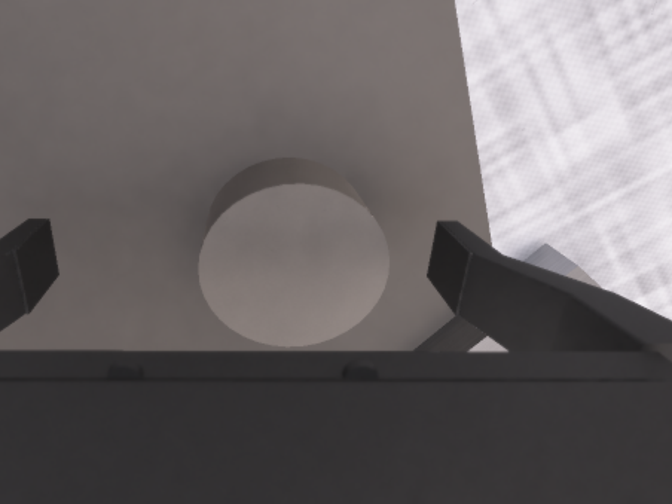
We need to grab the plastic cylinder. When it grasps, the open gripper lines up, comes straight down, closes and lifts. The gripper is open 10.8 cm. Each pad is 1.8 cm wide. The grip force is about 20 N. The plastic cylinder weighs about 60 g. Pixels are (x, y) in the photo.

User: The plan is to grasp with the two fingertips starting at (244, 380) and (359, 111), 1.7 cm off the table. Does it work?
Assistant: Yes.
